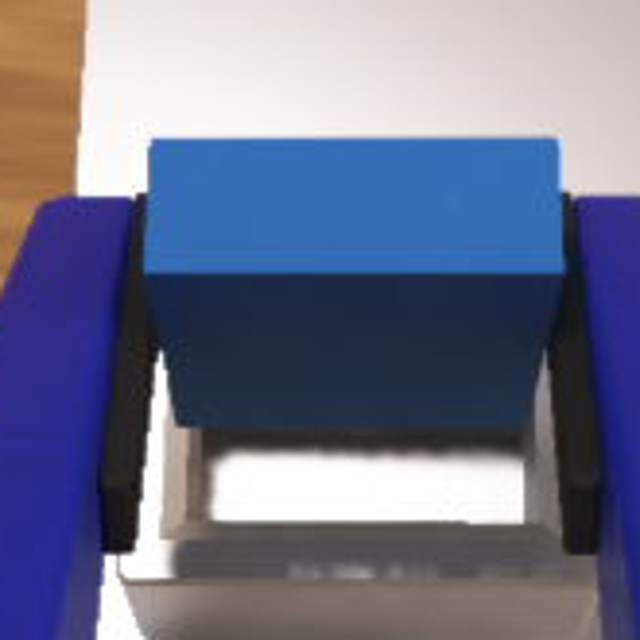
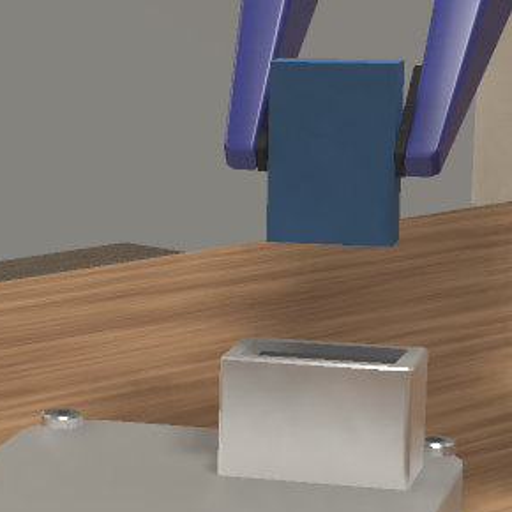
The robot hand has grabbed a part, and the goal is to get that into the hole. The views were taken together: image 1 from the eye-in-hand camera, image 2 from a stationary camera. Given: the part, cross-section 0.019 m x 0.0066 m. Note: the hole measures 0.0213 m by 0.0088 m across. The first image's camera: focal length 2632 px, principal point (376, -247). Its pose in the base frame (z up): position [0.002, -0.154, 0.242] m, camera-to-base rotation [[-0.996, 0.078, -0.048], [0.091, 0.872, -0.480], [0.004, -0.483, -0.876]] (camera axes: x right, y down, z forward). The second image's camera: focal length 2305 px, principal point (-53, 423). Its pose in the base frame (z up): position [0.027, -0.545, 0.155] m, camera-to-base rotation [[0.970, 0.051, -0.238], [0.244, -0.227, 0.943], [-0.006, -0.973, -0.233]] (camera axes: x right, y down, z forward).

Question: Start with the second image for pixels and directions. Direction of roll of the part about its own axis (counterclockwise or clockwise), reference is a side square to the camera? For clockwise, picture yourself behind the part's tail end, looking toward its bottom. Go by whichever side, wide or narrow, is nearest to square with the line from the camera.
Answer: clockwise

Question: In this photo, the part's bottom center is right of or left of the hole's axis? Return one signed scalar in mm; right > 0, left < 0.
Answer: 0.6

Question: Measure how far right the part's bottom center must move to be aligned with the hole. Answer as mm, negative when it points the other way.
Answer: -0.6

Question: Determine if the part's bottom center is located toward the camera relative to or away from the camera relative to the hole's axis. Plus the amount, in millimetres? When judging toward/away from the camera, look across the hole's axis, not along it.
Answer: 0.2 mm away

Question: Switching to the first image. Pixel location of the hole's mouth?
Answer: (361, 442)

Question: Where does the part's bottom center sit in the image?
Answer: (352, 368)

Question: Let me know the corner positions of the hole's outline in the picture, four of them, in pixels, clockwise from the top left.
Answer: (188, 370), (535, 370), (539, 516), (183, 515)

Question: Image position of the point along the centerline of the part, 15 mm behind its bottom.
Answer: (353, 285)

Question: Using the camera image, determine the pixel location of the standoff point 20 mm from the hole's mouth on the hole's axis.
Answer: (361, 349)

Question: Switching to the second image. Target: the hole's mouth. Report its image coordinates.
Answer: (325, 351)

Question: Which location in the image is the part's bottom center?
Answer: (332, 241)

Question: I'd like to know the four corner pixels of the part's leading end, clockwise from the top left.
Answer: (266, 241), (274, 235), (398, 240), (392, 247)

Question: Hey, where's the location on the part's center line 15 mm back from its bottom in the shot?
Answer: (335, 142)

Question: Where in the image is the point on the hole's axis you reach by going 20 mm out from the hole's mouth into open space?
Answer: (329, 222)

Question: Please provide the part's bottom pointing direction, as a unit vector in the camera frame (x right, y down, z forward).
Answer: [0.01, 0.97, 0.23]

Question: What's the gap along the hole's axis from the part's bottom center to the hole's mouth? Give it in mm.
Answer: 17.2 mm

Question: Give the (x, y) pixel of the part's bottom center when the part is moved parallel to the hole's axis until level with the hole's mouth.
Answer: (328, 351)

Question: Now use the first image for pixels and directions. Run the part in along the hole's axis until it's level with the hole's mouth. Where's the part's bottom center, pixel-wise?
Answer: (353, 446)

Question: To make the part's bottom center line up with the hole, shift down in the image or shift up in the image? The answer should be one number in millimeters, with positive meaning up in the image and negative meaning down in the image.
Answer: 0.3

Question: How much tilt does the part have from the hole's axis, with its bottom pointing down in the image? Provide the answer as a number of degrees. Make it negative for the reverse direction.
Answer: 0
